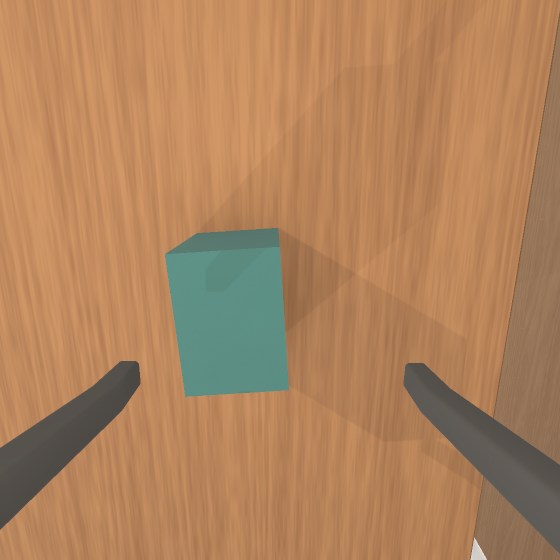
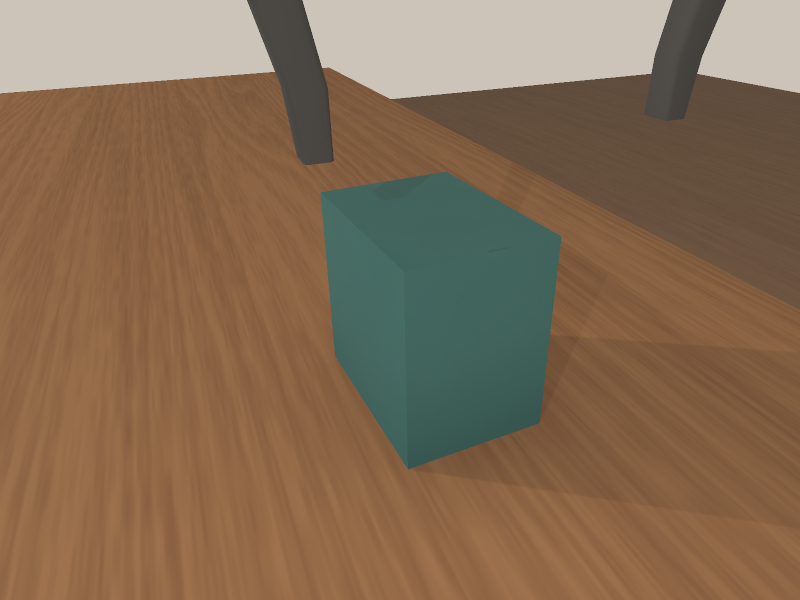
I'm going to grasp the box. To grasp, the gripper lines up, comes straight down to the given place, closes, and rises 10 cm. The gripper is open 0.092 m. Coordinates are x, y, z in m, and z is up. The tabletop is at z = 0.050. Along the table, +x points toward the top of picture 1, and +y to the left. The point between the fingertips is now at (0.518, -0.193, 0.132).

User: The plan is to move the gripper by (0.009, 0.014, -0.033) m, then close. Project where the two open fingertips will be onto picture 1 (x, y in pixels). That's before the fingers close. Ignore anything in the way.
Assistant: (132, 316) and (347, 318)

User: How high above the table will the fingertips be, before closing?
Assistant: 0.048 m

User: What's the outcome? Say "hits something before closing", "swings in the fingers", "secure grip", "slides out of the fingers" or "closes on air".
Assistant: secure grip

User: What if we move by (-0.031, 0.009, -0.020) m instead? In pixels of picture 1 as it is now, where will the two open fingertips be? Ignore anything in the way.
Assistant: (141, 418) and (360, 419)

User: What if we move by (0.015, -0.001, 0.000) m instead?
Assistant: (137, 334) and (409, 336)

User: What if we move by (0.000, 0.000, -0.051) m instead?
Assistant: (177, 320) and (368, 322)

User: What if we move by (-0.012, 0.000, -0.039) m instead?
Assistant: (172, 355) and (373, 356)

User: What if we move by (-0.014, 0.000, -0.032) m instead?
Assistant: (168, 366) and (377, 367)

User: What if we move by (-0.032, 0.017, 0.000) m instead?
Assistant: (101, 452) and (351, 453)

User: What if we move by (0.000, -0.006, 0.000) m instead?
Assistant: (157, 373) and (421, 375)

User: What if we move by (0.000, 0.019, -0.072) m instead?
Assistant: (150, 306) and (323, 308)
